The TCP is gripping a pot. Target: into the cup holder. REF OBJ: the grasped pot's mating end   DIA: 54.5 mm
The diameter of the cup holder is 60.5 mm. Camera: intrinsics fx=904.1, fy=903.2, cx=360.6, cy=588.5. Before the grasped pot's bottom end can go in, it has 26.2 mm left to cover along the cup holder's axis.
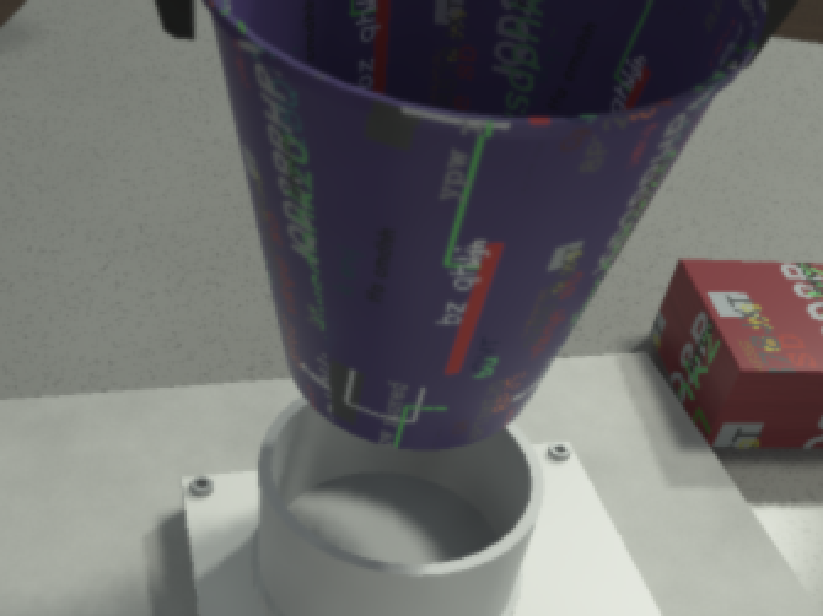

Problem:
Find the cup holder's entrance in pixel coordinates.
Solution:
(402, 465)
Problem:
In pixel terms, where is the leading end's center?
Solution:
(412, 350)
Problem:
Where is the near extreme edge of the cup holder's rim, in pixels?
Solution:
(387, 562)
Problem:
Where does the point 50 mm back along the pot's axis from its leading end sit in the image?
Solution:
(449, 131)
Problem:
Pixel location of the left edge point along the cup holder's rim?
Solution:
(273, 445)
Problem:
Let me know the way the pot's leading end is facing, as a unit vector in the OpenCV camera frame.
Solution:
[-0.07, 0.51, 0.86]
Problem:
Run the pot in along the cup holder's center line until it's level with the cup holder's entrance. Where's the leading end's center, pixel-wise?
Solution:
(398, 442)
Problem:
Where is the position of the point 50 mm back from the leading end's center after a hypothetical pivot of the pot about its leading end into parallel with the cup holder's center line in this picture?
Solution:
(449, 108)
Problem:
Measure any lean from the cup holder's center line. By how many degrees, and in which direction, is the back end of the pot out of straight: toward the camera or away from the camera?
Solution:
9°, toward the camera
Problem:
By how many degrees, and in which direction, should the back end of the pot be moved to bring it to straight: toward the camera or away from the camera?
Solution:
9°, away from the camera
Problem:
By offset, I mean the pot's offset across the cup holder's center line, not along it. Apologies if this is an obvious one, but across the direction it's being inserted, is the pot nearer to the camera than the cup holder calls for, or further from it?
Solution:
further
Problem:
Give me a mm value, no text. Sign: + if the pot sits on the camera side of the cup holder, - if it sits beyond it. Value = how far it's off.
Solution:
-7.5
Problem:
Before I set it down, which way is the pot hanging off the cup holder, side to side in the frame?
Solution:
Left
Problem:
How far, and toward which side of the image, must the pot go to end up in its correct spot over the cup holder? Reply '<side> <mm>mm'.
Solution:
right 1.7mm
